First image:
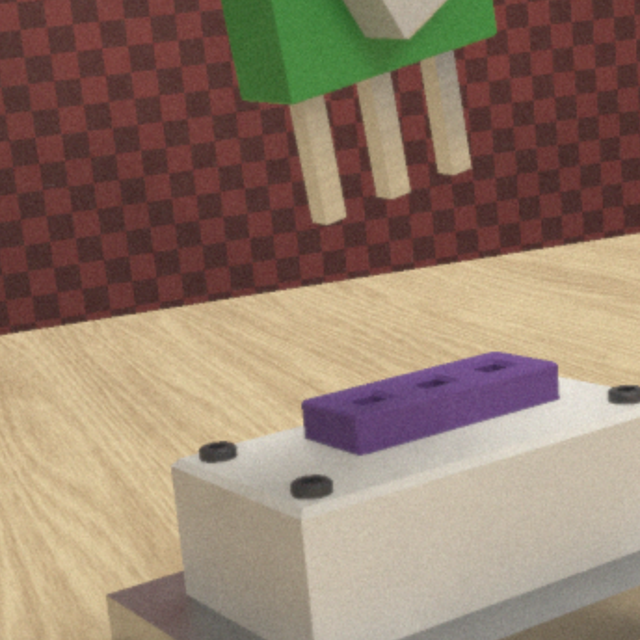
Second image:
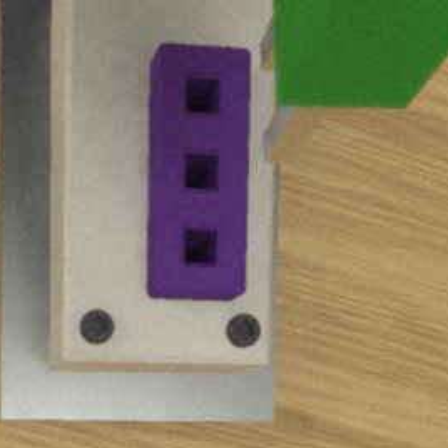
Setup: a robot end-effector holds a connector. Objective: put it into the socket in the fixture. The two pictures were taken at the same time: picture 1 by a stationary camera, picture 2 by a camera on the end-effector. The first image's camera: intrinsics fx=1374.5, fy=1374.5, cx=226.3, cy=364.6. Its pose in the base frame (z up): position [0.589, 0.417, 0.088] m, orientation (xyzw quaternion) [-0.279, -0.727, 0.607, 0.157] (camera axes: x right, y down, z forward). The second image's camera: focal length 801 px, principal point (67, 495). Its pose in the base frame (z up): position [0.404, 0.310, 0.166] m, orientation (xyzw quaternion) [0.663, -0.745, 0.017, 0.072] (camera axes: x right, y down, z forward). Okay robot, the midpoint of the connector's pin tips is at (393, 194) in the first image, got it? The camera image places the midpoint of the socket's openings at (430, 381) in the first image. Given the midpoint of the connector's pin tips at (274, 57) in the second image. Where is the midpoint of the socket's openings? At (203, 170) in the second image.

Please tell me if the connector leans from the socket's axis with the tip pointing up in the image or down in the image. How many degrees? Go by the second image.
Down, 10°
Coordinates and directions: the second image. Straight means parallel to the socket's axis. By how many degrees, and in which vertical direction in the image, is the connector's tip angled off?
10° down
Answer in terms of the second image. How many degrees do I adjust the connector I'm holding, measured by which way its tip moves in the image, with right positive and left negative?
-5°
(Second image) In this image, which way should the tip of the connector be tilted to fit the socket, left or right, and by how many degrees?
Left, 5 degrees
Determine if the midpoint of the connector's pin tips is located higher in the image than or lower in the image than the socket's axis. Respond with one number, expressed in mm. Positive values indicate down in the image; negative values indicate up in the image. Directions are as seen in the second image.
-4.1
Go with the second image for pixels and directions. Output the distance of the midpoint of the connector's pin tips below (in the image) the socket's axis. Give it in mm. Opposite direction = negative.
-4.1
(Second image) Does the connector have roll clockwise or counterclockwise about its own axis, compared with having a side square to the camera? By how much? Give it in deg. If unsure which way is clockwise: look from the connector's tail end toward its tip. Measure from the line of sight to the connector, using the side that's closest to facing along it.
Counterclockwise, 26°
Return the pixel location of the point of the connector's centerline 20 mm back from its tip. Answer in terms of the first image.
(370, 62)
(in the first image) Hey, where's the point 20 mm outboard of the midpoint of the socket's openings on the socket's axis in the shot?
(420, 254)
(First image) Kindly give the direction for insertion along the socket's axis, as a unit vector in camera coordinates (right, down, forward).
[0.11, 0.97, 0.21]
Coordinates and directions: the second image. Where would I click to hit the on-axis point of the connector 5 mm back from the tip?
(287, 30)
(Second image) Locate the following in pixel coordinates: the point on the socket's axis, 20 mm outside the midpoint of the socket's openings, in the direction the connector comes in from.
(246, 122)
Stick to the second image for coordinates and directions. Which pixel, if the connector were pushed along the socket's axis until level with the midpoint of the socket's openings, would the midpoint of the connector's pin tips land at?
(203, 144)
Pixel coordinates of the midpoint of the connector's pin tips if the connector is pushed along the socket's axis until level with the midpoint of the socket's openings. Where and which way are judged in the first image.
(410, 386)
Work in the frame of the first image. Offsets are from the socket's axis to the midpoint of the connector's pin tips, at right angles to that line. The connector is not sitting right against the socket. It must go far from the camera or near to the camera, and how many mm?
Far from the camera, by 2.5 mm.
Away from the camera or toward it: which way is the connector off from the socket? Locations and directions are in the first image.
toward
